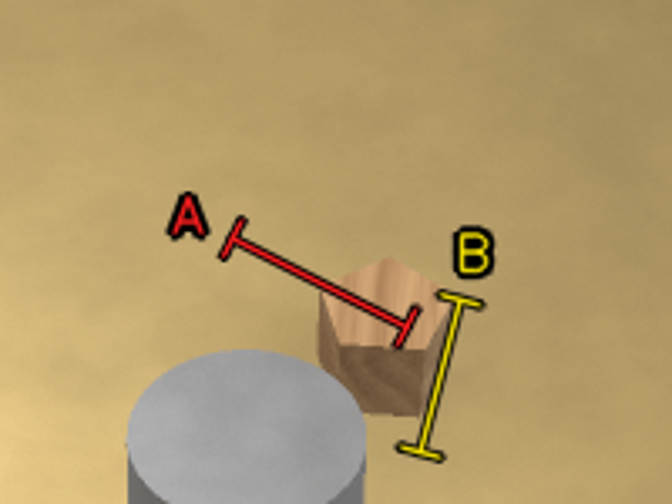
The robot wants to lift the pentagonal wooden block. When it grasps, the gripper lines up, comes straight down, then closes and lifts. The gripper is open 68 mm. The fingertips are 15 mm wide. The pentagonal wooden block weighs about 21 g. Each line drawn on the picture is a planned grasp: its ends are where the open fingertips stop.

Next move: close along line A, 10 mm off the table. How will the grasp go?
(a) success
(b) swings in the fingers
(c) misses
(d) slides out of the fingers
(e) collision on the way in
e
